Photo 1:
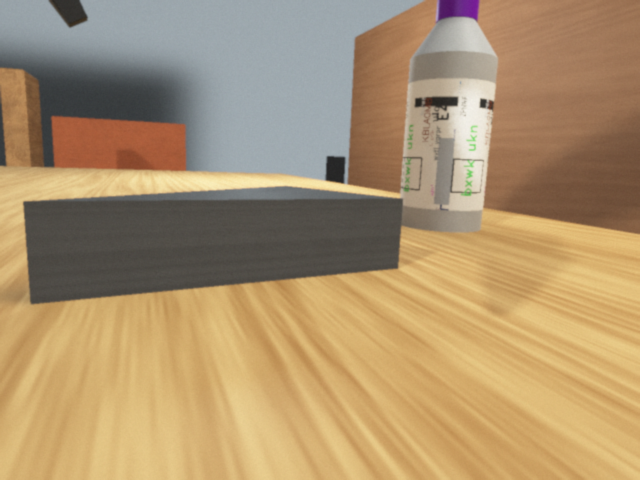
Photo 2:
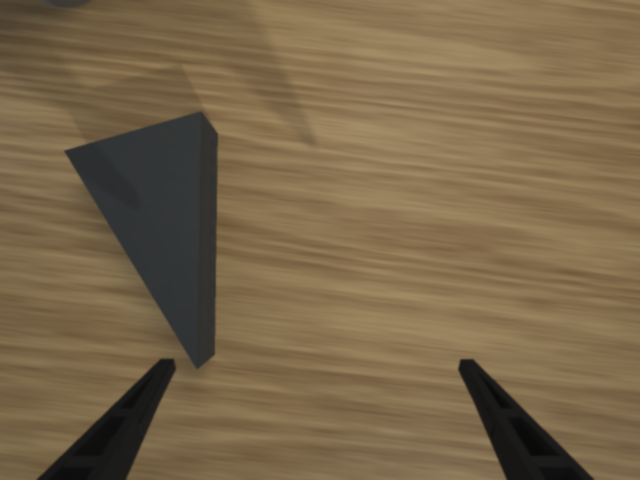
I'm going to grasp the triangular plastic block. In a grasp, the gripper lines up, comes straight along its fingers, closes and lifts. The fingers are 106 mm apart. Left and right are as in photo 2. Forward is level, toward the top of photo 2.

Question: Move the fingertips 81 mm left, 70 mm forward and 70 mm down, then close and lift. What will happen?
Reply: It's held firmly, and lifts cleanly.

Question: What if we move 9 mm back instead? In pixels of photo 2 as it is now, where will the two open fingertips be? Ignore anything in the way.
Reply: (174, 389) and (459, 389)

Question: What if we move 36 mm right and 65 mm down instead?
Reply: (287, 331) and (475, 332)

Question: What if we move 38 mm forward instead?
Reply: (178, 261) and (455, 262)
